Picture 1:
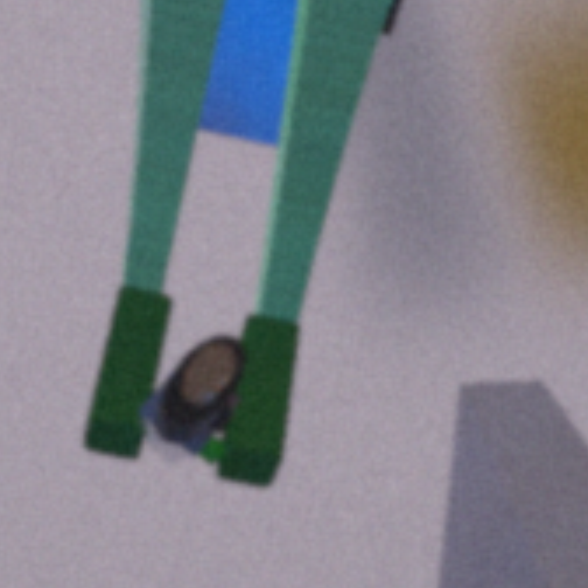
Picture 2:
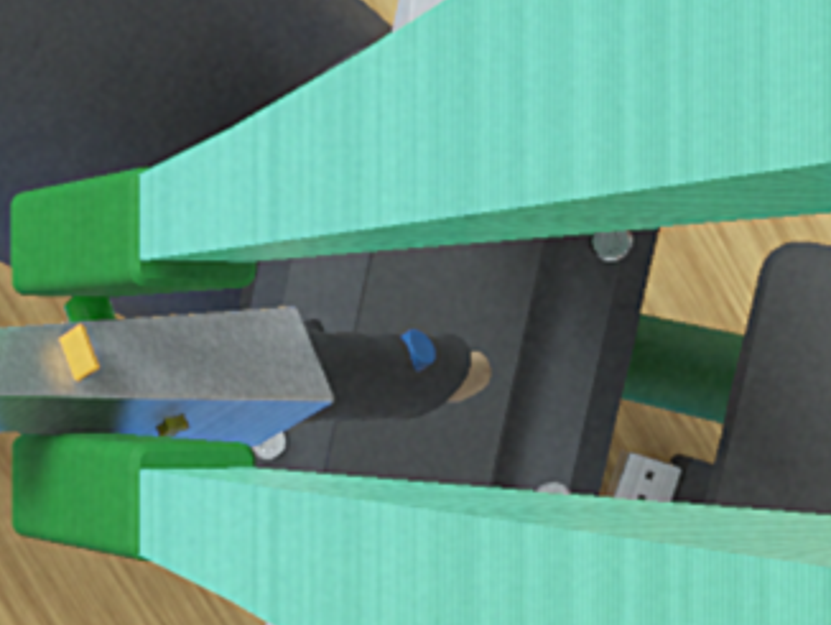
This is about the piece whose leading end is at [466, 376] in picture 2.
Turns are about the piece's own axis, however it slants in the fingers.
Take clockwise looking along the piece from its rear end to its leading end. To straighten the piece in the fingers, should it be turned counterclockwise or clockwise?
clockwise

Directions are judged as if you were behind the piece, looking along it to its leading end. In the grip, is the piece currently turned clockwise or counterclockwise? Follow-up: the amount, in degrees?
27° counterclockwise

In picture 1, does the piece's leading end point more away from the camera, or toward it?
toward

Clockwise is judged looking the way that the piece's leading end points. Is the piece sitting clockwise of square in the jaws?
no
